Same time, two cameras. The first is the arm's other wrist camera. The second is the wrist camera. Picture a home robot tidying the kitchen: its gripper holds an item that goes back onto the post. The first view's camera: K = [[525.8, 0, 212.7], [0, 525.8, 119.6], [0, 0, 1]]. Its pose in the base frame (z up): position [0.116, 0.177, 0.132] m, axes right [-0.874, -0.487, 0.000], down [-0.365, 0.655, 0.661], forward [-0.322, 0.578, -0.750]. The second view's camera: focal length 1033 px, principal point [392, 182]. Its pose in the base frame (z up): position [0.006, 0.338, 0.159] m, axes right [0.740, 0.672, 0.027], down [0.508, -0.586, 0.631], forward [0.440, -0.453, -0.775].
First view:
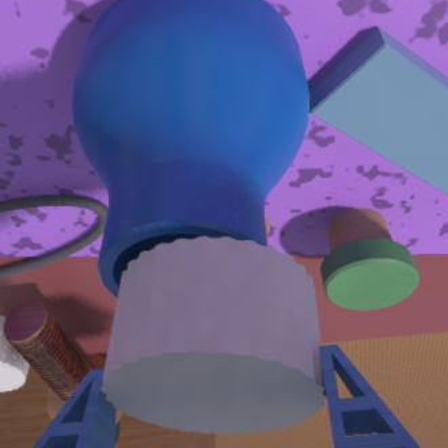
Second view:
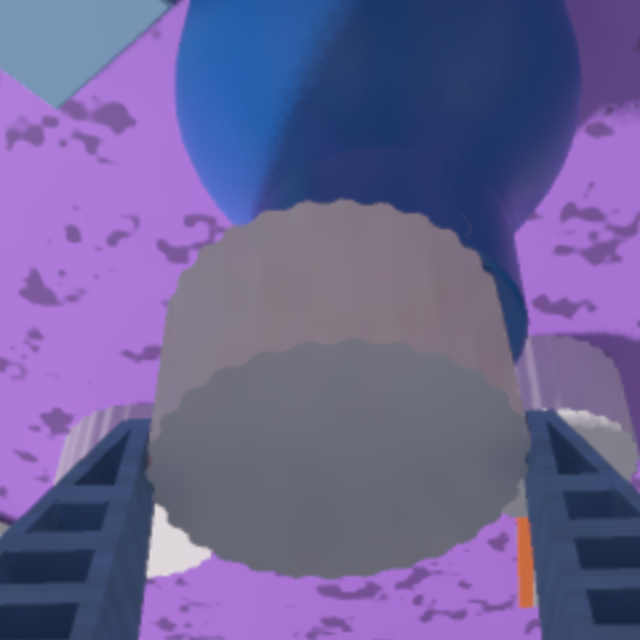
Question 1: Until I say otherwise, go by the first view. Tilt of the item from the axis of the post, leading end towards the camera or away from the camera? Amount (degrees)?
Towards, 2 degrees
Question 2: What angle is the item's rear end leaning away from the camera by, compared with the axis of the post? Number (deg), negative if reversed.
2
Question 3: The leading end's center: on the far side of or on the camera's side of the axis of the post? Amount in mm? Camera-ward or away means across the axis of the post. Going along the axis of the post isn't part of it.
Far side, 2.5 mm
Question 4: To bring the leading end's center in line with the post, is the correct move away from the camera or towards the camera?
Towards
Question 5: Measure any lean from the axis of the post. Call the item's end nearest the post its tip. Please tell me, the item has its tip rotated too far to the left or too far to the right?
Too far to the right.
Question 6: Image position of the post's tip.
[183, 276]
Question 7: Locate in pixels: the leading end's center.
[217, 291]
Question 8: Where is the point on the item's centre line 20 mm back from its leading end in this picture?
[213, 391]
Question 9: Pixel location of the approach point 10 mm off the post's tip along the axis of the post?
[181, 321]
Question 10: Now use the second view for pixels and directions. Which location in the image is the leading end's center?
[335, 329]
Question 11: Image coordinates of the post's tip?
[386, 339]
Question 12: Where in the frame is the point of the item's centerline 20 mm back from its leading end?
[340, 463]
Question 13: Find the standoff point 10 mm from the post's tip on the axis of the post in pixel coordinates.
[388, 402]
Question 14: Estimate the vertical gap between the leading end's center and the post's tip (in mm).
2.0 mm
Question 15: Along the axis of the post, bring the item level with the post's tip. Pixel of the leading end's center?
[335, 317]
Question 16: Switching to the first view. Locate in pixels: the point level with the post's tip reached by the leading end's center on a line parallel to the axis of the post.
[217, 283]
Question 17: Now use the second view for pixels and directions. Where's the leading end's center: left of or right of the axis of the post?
Left
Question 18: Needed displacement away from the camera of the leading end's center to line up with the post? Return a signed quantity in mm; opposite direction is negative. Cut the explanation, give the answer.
4.1
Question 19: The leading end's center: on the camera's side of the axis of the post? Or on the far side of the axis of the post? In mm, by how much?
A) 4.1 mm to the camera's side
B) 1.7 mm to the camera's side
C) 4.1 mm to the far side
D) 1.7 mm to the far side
A
